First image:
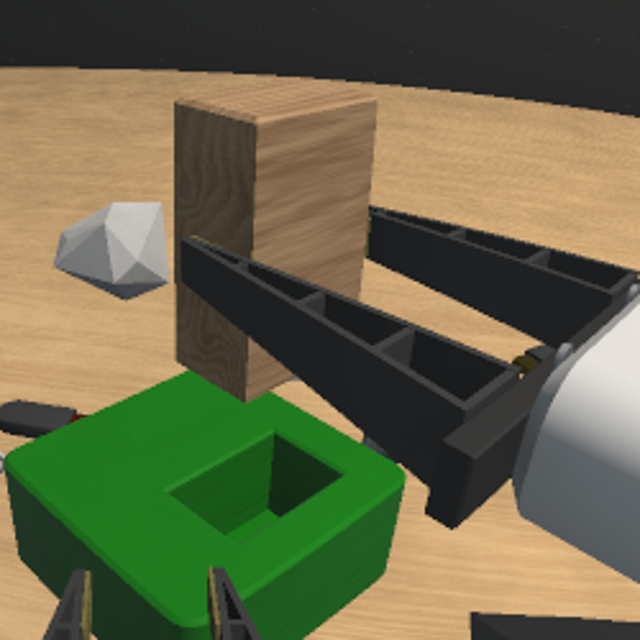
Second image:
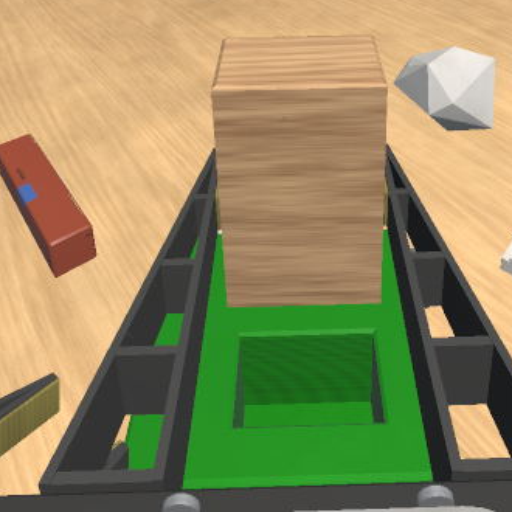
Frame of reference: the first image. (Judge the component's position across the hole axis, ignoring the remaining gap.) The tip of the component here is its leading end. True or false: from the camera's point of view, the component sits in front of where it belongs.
True
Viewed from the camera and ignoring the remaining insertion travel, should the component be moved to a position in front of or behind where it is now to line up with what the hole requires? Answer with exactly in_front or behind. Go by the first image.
behind
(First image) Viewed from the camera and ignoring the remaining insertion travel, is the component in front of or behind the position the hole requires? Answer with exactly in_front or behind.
in_front
